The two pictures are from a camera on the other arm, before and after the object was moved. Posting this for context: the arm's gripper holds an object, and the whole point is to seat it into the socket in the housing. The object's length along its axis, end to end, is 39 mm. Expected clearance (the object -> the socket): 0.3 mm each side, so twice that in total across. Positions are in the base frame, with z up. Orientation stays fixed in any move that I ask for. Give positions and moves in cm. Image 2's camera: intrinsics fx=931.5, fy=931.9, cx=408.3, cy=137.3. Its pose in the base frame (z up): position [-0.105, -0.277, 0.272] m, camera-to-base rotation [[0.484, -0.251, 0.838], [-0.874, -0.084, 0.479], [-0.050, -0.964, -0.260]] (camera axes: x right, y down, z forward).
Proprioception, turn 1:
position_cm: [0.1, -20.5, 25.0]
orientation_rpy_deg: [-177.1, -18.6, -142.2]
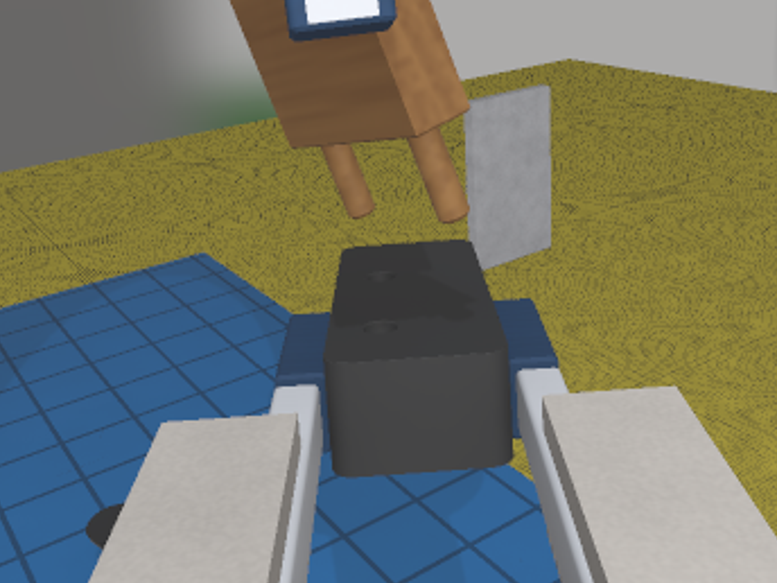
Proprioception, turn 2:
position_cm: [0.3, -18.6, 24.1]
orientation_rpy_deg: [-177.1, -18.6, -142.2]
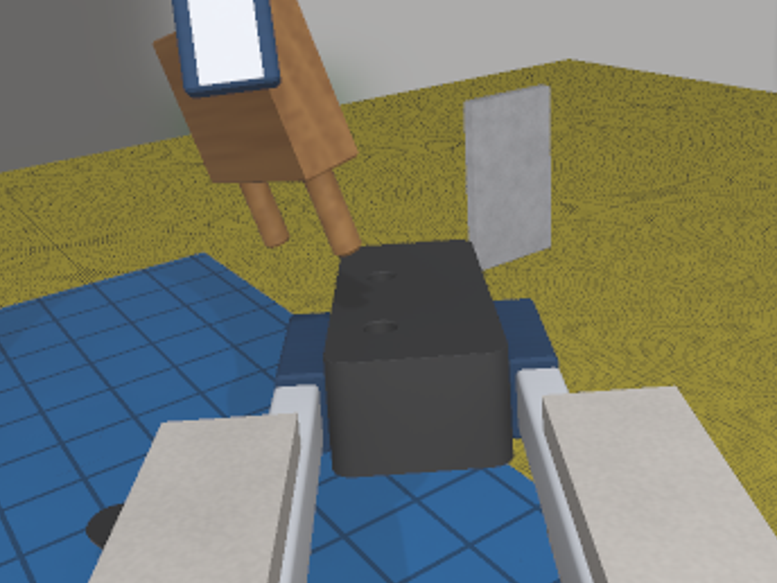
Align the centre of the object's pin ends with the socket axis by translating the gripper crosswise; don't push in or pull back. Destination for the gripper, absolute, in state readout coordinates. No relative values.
[0.6, -19.6, 24.1]
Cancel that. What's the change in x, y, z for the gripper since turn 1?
[0.2, 1.9, -0.9]
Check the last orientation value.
[-177.1, -18.6, -142.2]
